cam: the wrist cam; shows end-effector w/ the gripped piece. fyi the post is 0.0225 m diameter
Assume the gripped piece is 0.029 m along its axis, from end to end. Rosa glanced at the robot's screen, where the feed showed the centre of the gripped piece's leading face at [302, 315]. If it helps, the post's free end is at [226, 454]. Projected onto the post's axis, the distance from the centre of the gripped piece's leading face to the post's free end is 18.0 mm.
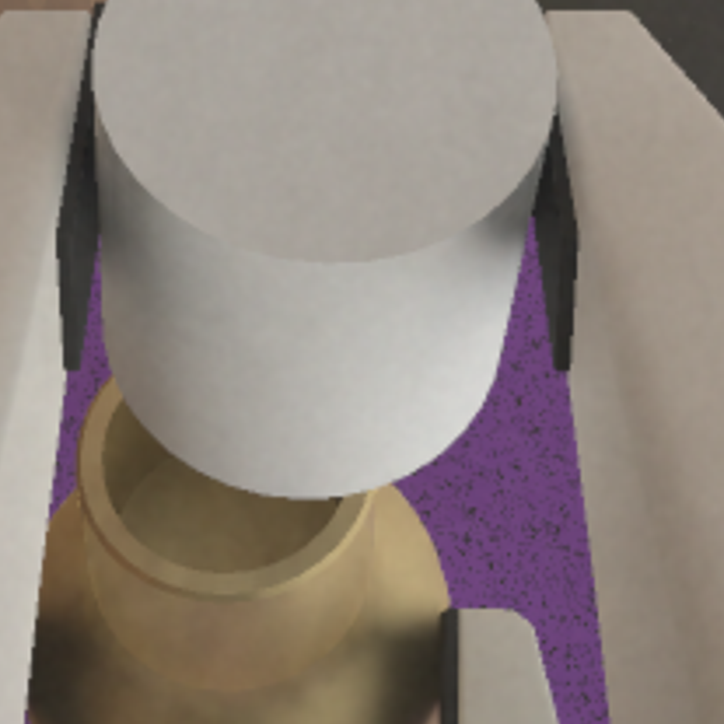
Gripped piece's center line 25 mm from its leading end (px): [321, 105]
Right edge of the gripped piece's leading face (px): [501, 315]
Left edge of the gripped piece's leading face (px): [102, 314]
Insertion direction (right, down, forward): [-0.01, 0.63, 0.78]
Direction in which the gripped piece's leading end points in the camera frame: [-0.05, 0.64, 0.77]
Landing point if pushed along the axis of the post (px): [301, 435]
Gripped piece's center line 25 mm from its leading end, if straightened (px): [304, 107]

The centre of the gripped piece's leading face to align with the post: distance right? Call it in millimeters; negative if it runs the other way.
-5.6

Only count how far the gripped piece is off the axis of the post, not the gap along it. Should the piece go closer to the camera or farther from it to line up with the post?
Closer

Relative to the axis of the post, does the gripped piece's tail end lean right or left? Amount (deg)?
Right, 2 degrees

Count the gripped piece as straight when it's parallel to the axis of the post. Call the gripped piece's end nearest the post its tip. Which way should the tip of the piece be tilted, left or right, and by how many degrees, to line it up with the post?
Right, 2 degrees

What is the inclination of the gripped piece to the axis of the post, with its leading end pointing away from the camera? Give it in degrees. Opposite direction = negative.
0

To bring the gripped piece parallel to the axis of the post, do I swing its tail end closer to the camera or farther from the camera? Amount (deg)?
0 degrees
